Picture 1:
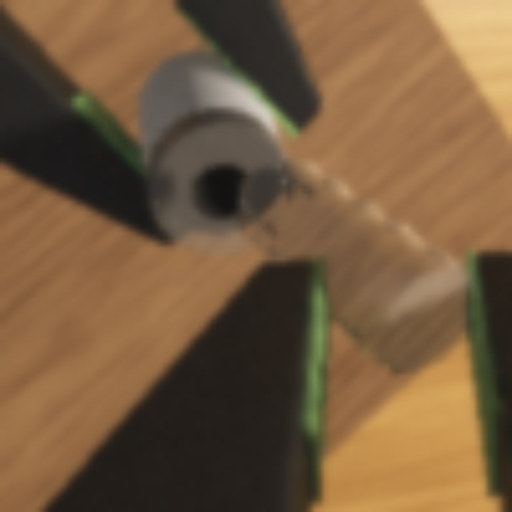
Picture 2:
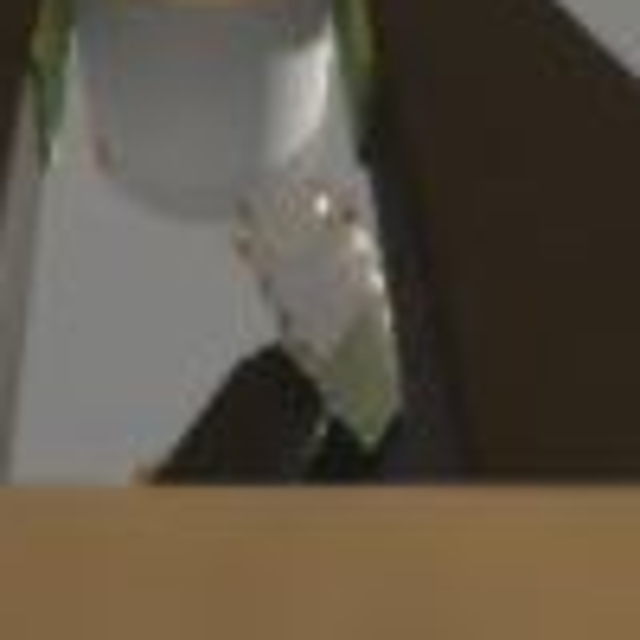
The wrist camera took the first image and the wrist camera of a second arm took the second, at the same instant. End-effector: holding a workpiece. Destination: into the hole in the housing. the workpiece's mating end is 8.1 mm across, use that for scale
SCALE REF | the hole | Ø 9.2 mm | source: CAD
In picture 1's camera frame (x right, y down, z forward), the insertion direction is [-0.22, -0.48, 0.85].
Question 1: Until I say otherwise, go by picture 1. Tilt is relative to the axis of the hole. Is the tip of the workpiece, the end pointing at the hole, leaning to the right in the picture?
No

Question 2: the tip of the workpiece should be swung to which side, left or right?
right

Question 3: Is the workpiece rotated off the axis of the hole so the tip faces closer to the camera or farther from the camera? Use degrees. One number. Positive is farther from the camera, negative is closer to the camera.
7

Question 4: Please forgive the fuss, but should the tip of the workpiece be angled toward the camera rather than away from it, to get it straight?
Yes

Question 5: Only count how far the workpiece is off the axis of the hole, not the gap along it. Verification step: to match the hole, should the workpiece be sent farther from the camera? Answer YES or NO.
YES

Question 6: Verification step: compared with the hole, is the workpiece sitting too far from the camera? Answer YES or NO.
NO

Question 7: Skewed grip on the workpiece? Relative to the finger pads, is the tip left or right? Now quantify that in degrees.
Left, 25°

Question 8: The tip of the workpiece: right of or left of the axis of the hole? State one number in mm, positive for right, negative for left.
6.1

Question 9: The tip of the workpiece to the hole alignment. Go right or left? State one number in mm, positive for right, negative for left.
-6.1
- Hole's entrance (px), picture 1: x=222, y=192
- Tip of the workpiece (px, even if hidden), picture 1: x=267, y=193
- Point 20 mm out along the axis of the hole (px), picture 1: x=240, y=256
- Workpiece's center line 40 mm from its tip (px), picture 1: x=389, y=290
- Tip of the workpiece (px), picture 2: x=278, y=195
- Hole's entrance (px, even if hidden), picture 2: x=203, y=120
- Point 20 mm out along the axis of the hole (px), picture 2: x=205, y=222
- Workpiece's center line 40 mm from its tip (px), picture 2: x=351, y=353
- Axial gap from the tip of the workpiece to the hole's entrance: 12.6 mm
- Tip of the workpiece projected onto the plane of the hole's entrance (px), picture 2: x=282, y=128
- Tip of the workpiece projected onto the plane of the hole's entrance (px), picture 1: x=254, y=155
